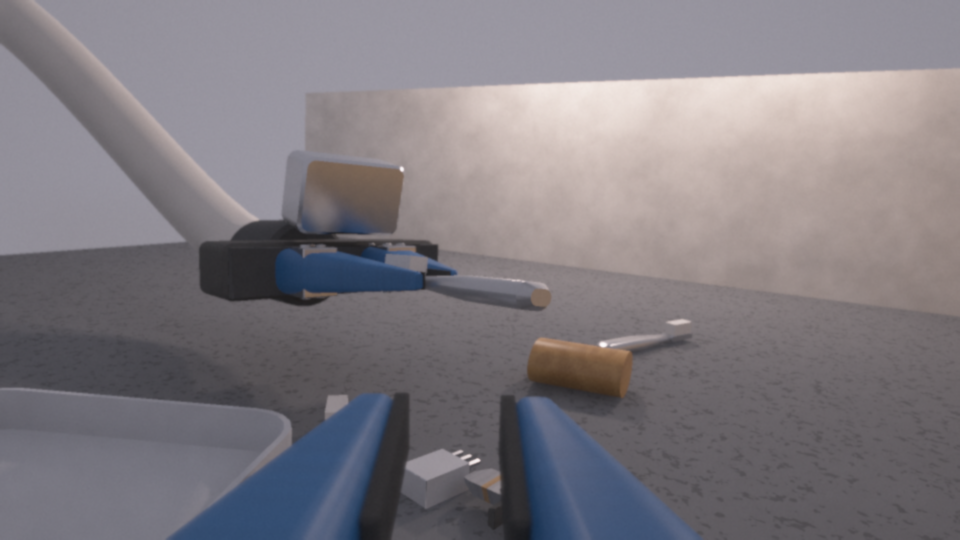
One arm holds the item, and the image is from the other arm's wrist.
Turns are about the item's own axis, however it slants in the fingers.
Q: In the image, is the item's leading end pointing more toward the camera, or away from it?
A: toward
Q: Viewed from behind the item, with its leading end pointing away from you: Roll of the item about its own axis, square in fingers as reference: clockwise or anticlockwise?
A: anticlockwise
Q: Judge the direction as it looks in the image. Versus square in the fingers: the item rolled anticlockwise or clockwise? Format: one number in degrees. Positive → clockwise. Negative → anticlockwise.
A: 8
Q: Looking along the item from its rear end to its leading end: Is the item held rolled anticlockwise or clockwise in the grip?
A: anticlockwise
